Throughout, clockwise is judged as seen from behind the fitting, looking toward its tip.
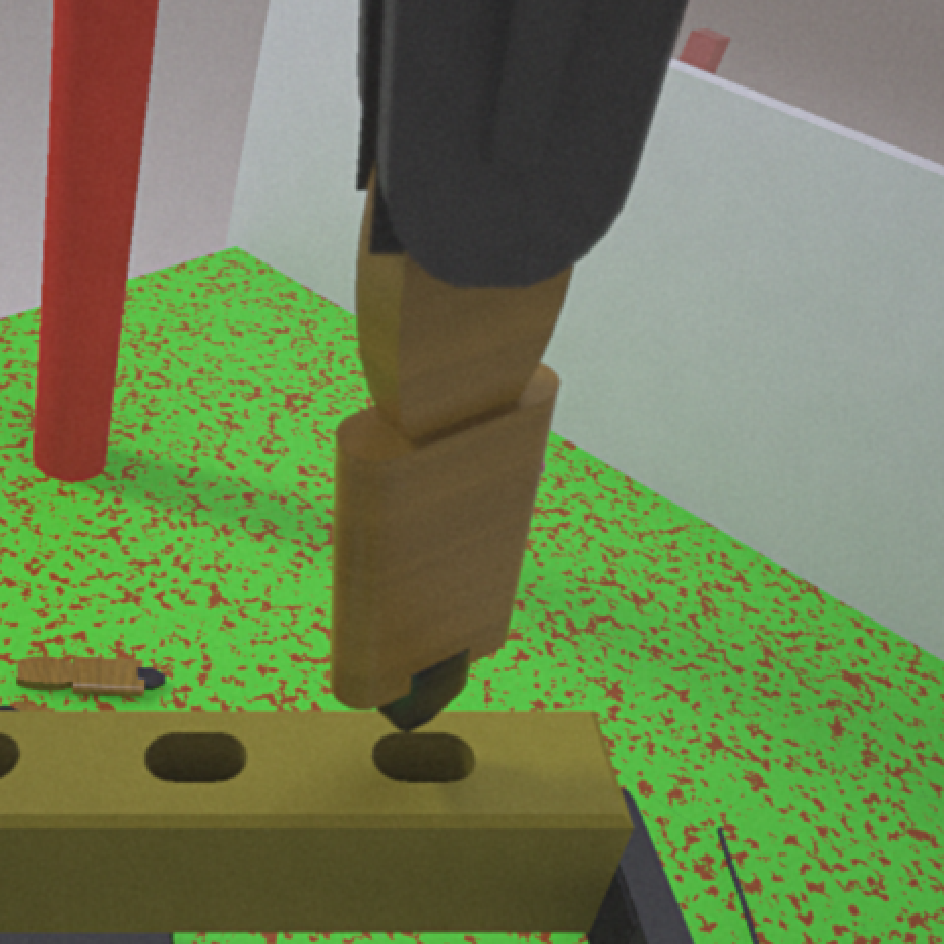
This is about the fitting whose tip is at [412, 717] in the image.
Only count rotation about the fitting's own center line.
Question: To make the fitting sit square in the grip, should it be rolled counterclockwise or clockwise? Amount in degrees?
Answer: 28° clockwise
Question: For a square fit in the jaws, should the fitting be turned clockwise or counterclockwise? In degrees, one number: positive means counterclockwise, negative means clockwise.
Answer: -28
